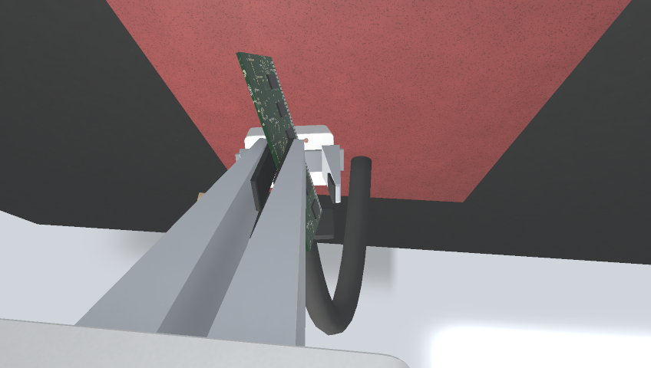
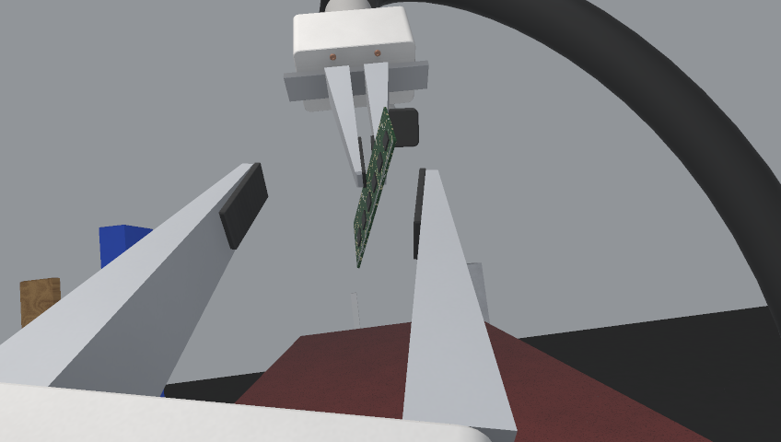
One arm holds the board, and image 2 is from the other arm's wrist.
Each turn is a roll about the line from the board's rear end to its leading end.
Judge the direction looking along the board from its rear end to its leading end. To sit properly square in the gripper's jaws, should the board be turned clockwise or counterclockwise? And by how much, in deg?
clockwise, 18.1°
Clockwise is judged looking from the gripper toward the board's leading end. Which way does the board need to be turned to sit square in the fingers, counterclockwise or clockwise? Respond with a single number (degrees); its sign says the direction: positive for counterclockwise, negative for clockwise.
-18.1
